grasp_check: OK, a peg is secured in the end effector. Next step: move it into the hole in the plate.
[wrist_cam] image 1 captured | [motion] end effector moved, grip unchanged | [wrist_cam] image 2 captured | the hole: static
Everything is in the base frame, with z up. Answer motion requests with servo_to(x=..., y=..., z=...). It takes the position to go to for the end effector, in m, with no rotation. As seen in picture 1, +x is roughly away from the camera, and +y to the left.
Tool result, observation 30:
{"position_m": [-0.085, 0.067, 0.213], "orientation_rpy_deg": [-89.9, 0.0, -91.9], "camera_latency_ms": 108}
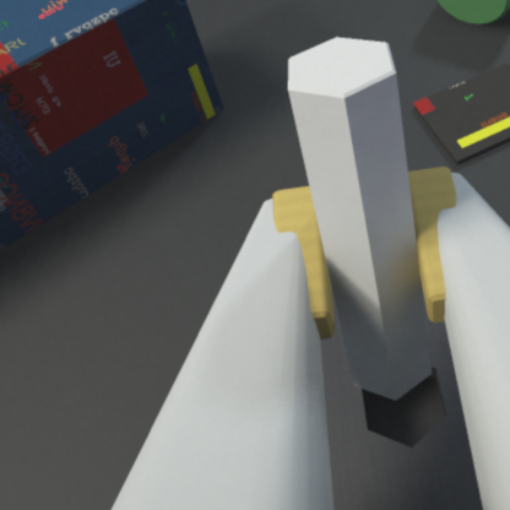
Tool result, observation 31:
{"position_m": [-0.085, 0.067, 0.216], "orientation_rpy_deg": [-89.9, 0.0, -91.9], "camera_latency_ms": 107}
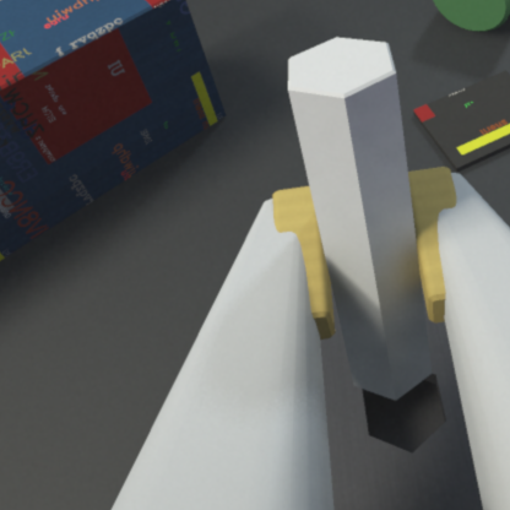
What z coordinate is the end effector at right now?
0.216

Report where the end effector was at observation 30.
[-0.085, 0.067, 0.213]

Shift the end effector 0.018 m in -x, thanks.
servo_to(x=-0.103, y=0.067, z=0.216)
